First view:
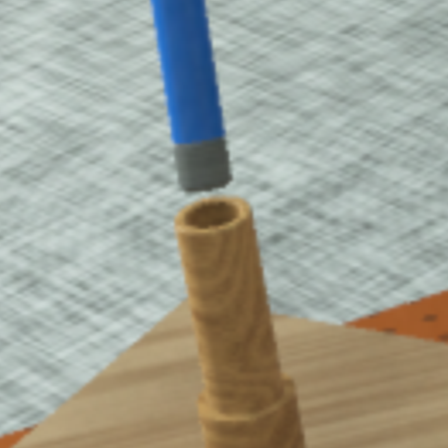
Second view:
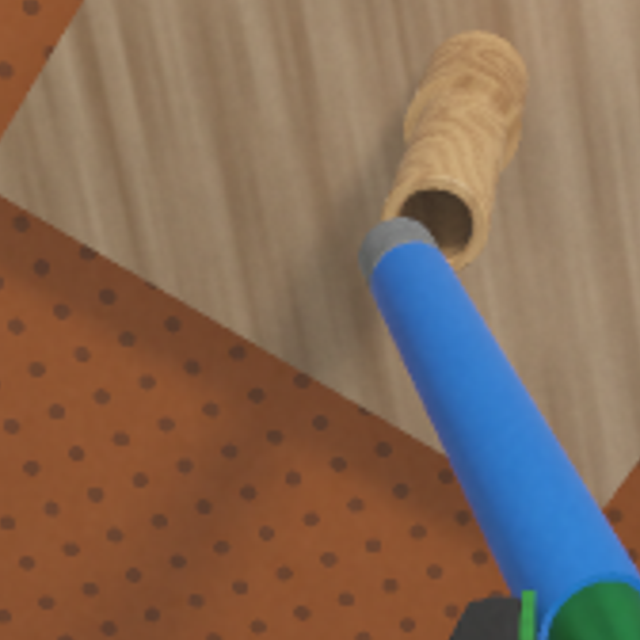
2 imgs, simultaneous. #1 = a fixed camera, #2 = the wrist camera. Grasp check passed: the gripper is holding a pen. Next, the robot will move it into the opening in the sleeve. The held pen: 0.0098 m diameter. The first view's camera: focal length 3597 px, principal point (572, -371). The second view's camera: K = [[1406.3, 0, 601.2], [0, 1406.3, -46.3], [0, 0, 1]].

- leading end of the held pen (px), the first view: (206, 189)
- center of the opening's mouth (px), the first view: (212, 213)
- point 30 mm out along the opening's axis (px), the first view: (185, 67)
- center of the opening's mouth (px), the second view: (434, 226)
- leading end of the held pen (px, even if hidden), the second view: (395, 251)
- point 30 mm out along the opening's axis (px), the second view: (403, 333)
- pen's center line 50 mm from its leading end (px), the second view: (503, 452)
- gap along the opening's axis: 7 mm
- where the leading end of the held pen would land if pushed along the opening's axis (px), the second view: (402, 228)
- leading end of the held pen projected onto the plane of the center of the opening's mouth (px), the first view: (213, 224)

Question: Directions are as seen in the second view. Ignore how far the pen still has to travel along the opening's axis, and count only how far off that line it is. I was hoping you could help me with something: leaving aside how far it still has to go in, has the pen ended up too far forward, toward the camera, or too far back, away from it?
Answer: back

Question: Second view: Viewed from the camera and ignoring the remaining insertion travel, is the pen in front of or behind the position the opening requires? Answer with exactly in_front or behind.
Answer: behind

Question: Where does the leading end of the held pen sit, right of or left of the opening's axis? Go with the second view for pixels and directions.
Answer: left

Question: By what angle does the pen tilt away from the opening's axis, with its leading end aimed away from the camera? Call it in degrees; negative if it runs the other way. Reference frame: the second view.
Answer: +7

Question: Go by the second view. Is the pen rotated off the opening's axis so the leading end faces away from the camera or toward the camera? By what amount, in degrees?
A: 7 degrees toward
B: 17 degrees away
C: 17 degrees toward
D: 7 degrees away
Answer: D

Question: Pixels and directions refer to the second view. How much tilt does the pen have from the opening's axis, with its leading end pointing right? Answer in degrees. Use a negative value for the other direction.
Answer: -19

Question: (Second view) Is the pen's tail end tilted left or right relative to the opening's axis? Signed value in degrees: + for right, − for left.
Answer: +19
